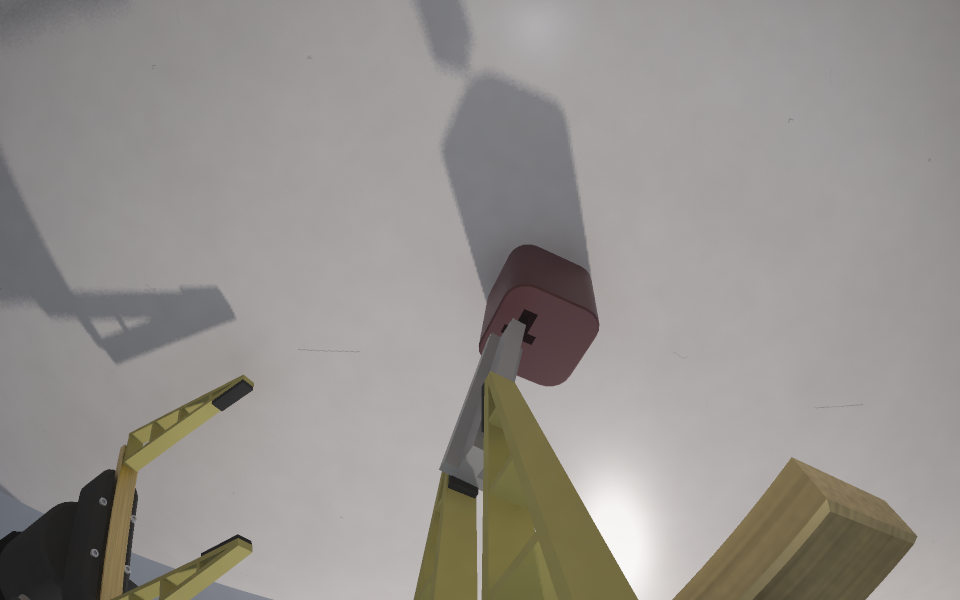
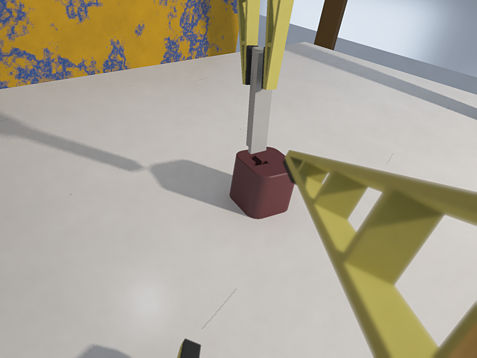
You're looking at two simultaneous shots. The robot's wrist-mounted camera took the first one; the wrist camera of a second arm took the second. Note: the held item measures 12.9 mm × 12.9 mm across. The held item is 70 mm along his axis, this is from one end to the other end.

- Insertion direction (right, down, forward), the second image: [-0.15, 0.84, 0.53]
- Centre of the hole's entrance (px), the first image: (523, 325)
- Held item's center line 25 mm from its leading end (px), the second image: (256, 116)

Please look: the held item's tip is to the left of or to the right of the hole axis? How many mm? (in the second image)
3.9 mm left

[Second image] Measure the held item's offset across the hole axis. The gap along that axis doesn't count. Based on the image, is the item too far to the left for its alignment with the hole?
Yes
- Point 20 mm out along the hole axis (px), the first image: (521, 355)
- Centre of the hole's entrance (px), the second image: (256, 160)
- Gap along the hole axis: 10.8 mm

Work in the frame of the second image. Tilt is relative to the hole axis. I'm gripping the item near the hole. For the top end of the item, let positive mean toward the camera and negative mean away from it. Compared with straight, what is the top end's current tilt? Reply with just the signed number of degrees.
3

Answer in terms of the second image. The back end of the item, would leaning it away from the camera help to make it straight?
Yes
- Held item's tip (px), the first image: (510, 335)
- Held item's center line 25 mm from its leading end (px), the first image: (499, 372)
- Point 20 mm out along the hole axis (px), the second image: (261, 136)
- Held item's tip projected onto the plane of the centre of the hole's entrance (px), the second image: (251, 160)
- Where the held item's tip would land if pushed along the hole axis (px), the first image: (512, 319)
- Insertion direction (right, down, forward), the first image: [0.10, -0.48, 0.87]

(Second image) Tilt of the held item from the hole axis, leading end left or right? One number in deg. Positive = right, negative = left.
+6
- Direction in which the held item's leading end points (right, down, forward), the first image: [0.19, -0.42, 0.89]
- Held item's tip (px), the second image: (253, 148)

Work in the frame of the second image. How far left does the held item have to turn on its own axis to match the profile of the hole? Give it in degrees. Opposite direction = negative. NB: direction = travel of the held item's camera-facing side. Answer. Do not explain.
-3

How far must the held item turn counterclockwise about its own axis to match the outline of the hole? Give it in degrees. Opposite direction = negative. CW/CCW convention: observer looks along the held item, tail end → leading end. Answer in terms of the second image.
+3

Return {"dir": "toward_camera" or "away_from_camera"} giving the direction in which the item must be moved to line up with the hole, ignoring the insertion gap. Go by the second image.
{"dir": "away_from_camera"}

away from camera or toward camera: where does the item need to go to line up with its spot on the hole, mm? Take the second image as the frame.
away from camera, 2.8 mm

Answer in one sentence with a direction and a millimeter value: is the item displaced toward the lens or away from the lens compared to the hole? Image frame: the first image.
It is displaced 2.1 mm toward the lens.

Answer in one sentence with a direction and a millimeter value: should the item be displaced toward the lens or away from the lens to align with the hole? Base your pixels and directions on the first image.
It should be displaced 2.1 mm away from the lens.

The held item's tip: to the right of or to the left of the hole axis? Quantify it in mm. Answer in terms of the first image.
4.4 mm left

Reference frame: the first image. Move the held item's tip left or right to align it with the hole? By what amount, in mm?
4.4 mm right
